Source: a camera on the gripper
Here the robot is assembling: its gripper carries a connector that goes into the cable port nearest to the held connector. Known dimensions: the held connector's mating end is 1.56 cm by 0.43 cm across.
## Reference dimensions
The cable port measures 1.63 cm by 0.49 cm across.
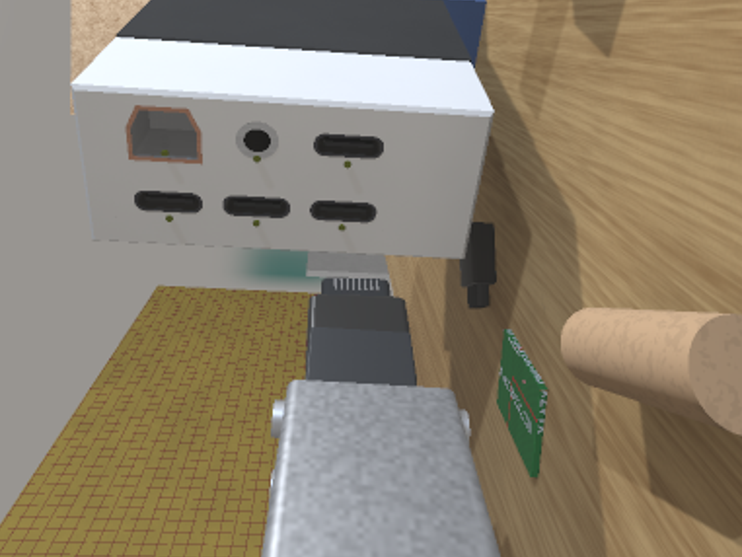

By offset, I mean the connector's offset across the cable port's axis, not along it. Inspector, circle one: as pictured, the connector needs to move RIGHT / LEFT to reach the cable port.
Left
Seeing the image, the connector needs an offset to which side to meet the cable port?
The left
